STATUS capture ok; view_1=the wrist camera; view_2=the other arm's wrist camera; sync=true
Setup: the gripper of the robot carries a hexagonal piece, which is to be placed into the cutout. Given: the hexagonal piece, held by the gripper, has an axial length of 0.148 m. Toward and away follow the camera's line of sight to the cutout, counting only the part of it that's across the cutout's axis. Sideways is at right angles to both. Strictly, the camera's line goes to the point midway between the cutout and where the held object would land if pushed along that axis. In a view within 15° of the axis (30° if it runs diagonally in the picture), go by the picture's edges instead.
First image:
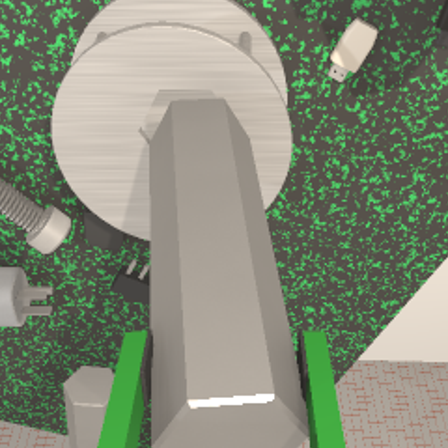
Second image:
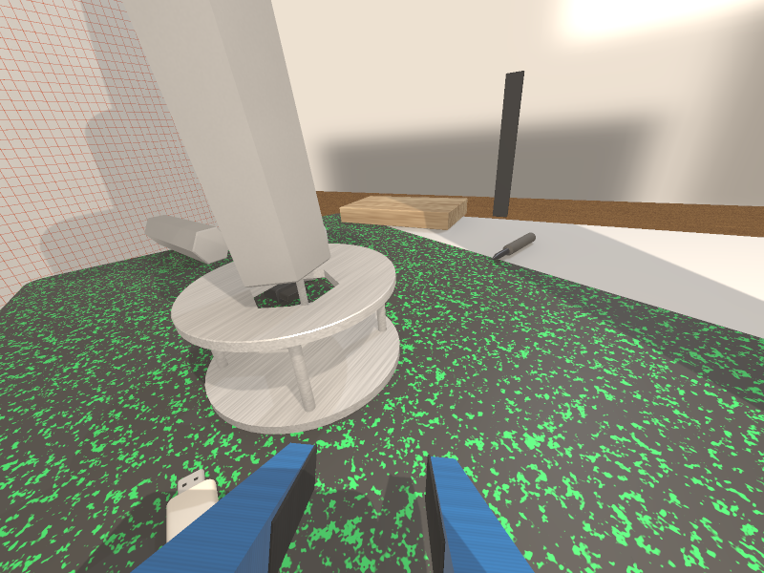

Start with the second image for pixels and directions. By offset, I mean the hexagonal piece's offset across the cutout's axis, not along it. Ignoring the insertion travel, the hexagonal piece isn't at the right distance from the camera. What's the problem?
It's too close to the camera.

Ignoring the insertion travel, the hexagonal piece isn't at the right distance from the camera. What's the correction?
Move it farther from the camera.

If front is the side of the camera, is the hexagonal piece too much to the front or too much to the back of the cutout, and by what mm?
Too much to the front, 6.7 mm.

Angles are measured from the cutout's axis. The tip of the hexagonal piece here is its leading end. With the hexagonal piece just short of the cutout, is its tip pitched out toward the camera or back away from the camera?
Back away from the camera

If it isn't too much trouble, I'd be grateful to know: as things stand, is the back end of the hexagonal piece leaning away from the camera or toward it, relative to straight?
Toward

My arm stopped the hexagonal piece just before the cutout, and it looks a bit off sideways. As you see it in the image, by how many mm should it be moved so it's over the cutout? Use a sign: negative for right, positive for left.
-2.0 mm

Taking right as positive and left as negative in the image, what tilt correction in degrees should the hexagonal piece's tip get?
-4°

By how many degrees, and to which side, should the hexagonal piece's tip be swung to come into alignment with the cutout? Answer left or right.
4 degrees, left

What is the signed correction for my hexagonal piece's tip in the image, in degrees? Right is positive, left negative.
-4°
